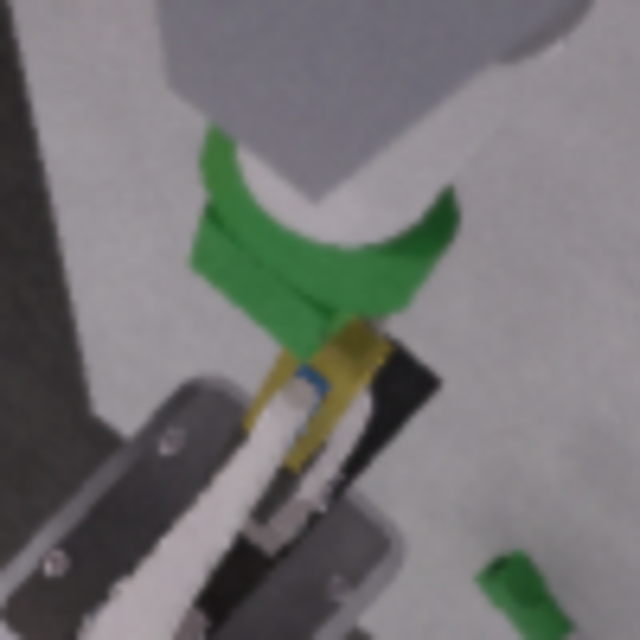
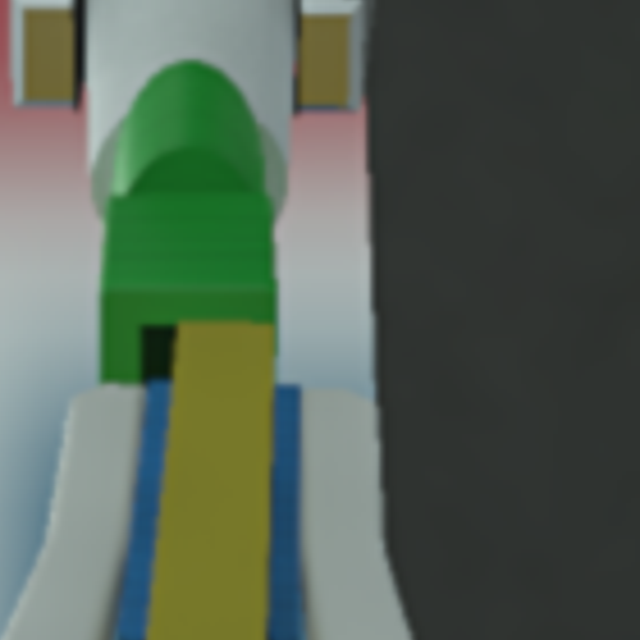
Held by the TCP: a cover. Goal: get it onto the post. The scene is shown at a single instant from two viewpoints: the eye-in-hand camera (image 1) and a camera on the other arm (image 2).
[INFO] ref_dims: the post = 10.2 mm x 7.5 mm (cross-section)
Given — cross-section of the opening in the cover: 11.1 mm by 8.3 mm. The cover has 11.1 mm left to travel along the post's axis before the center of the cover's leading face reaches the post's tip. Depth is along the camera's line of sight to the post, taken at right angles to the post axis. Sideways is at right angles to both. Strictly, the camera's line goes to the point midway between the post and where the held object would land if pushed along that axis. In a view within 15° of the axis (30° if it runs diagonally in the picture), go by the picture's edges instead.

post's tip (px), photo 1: (345, 333)
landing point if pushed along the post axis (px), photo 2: (180, 461)
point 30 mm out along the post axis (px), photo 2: (239, 177)
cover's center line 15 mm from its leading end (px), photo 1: (309, 221)
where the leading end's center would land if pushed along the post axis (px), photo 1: (270, 305)
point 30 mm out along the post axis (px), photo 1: (407, 234)
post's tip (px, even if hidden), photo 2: (227, 367)
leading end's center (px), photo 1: (287, 270)
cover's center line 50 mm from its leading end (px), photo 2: (190, 102)

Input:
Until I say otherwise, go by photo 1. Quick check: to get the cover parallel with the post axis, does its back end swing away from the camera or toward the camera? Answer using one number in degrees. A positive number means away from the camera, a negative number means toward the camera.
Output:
3

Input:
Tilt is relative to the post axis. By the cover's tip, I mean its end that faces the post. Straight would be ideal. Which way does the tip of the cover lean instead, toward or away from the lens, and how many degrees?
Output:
Away from the lens, 3°

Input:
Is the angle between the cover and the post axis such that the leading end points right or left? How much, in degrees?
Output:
right, 1°
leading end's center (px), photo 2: (187, 379)

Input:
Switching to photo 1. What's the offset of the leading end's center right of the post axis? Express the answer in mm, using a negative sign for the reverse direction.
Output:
-9.4

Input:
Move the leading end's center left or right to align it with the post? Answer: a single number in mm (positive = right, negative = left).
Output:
9.4
